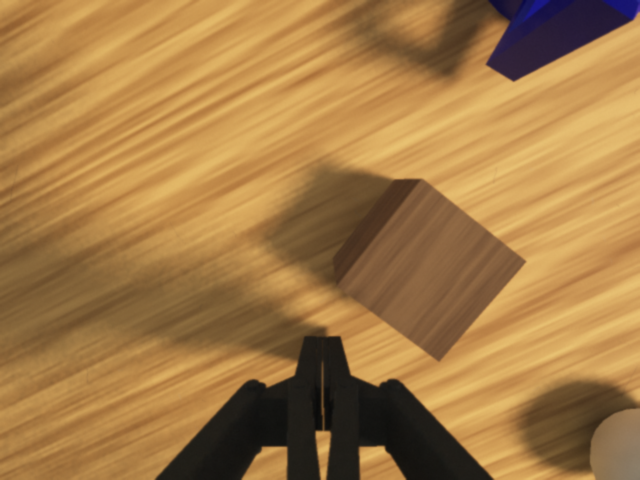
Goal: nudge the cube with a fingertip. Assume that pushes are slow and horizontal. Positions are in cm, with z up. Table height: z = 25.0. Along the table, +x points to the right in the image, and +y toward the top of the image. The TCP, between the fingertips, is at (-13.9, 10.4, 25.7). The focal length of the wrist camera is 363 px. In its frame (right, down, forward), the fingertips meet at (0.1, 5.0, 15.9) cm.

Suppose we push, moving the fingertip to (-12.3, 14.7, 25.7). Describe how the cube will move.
It slides, and turns clockwise by about 15° (seen from above).

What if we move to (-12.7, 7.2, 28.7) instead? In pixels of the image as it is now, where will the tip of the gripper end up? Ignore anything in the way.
(354, 471)
